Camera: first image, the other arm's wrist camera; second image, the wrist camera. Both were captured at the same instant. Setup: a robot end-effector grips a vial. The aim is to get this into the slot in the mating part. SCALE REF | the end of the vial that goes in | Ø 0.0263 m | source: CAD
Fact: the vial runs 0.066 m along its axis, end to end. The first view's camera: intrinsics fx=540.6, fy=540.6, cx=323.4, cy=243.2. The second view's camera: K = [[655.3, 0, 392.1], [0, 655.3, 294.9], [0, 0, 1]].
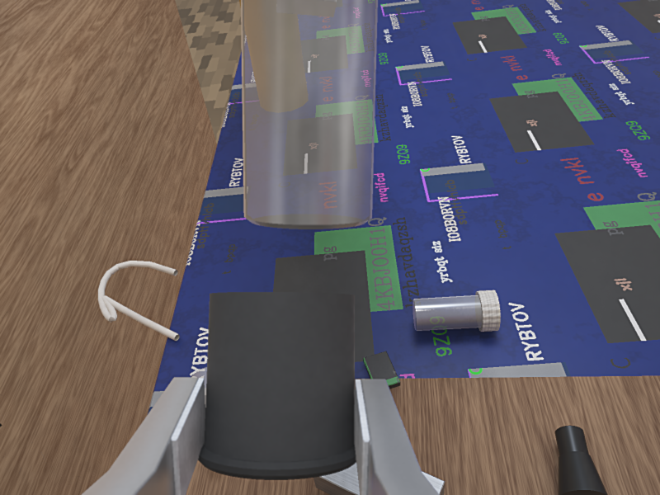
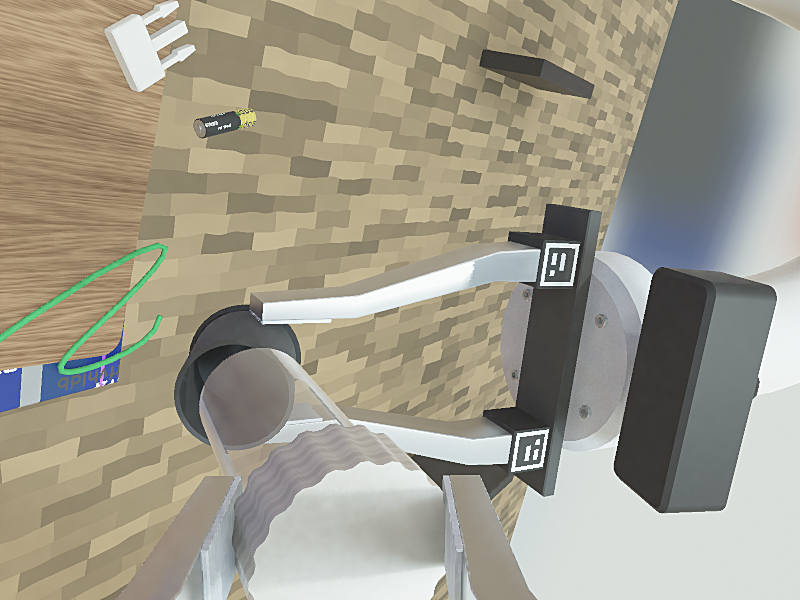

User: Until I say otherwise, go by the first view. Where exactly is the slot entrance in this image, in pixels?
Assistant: (282, 294)
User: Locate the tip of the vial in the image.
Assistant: (308, 220)
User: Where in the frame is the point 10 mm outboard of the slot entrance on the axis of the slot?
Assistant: (283, 248)
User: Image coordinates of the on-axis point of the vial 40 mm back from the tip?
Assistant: (309, 16)
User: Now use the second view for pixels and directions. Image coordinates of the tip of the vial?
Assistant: (255, 399)
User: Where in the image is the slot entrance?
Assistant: (234, 396)
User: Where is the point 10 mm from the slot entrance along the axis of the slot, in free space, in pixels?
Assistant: (230, 410)
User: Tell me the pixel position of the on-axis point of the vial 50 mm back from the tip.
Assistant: (323, 507)
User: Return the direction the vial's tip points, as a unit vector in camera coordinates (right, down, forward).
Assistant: [-0.42, -0.23, 0.88]
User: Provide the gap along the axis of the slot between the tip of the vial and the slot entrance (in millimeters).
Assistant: 15 mm
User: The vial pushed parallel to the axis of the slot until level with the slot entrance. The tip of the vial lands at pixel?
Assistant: (259, 377)
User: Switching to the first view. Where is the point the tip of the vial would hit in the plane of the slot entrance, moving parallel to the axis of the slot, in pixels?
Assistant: (307, 293)
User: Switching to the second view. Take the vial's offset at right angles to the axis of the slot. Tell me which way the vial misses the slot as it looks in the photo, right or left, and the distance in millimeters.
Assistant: Right, 5 millimeters
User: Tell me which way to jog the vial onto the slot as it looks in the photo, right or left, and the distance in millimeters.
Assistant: Left, 5 millimeters
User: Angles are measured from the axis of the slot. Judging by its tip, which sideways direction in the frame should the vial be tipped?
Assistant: Right
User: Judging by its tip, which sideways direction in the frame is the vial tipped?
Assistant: Left
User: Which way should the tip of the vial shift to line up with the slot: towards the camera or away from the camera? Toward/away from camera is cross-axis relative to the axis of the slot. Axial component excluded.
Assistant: away
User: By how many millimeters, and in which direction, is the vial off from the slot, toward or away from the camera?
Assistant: 6 mm toward the camera
